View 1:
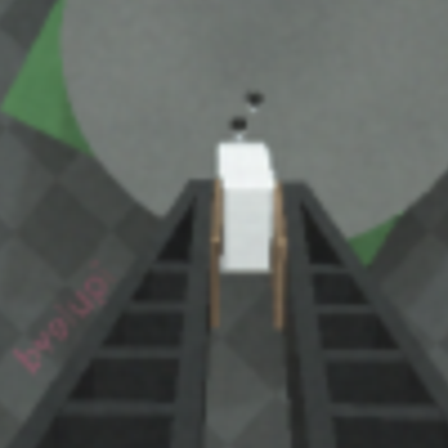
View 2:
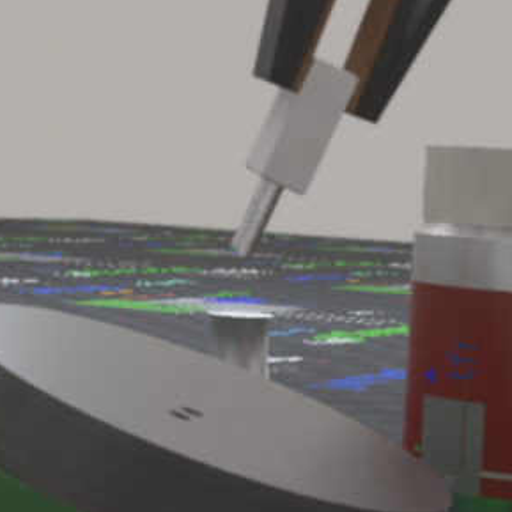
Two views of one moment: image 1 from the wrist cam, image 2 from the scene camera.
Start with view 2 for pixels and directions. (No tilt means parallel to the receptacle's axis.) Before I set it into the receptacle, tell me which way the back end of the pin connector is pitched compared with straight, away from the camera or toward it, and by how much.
Away from the camera by 3°
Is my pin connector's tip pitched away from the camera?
No.
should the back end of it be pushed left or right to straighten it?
left
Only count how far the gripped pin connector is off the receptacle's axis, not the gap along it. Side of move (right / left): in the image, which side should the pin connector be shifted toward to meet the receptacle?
Right
